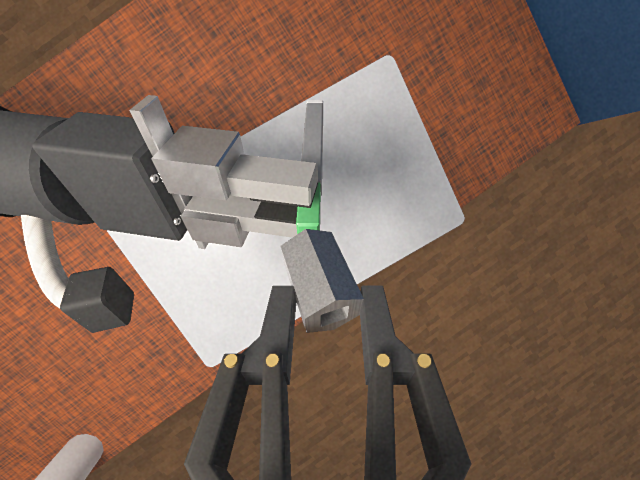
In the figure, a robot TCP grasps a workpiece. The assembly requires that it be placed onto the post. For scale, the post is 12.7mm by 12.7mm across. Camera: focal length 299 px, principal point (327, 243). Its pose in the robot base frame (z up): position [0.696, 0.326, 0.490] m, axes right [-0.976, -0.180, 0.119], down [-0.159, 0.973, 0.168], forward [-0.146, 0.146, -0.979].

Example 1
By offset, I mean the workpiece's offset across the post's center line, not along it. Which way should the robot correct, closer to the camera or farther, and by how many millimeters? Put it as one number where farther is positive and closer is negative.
+2 mm

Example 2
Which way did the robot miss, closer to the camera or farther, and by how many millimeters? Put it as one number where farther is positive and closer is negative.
-2 mm

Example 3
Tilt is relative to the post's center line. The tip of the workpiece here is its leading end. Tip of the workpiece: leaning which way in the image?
Left

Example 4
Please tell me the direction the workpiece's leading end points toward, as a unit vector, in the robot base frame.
[0.37, -0.58, -0.73]

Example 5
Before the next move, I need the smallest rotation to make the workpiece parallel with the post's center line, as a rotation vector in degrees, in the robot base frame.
[-2, 15, -13]

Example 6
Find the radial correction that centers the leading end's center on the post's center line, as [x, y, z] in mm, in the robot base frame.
[-0.4, 1.6, -1.4]

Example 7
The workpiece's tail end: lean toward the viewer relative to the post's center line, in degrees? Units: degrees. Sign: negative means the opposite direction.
-0.4

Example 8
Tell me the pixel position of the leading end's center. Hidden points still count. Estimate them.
(307, 247)

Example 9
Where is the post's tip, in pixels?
(308, 232)

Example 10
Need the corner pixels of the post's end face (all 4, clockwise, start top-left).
(297, 226), (317, 226), (318, 238), (299, 238)

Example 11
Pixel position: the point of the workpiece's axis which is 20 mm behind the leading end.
(319, 278)

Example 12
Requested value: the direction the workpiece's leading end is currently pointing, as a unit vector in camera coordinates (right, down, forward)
[-0.34, -0.74, 0.58]

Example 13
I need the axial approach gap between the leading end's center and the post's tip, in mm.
12 mm

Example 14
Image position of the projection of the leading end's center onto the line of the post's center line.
(307, 250)
